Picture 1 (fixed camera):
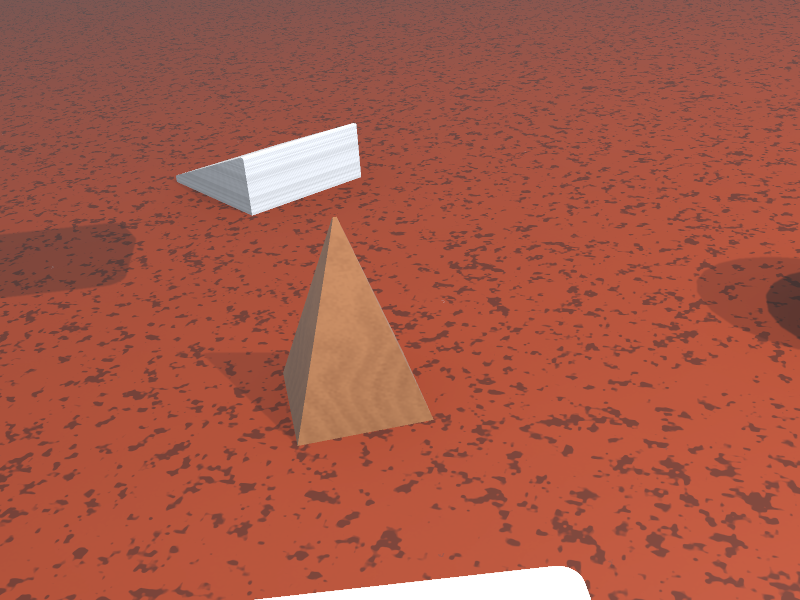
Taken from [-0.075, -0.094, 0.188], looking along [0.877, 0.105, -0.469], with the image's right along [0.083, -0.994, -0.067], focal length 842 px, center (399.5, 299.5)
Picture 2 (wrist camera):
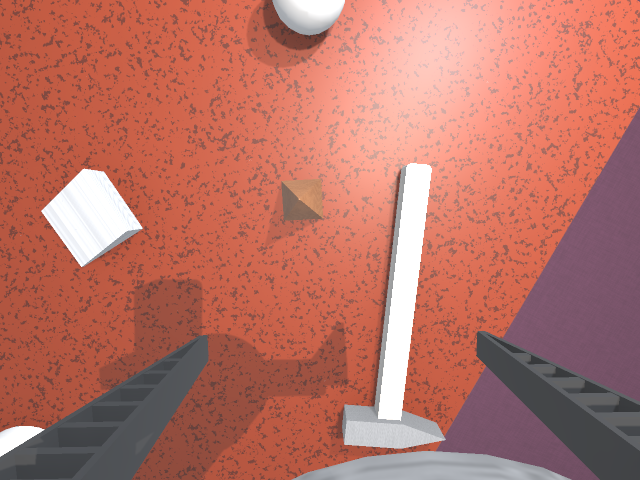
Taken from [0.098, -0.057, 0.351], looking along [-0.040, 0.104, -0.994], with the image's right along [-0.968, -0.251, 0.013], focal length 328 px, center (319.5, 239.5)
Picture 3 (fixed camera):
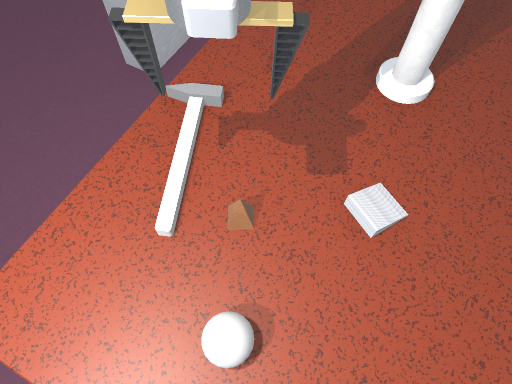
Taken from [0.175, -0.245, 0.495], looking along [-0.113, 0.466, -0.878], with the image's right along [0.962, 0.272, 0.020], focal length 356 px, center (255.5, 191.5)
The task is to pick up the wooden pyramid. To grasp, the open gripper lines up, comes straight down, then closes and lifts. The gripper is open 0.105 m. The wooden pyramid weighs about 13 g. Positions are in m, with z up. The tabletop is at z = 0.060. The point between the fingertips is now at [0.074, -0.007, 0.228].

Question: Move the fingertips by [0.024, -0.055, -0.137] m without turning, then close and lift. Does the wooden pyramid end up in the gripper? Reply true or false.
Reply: true

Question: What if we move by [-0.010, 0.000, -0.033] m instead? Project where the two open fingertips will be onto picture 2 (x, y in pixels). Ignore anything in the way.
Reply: [250, 323] and [463, 320]

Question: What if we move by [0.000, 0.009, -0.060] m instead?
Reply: [238, 315] and [421, 313]
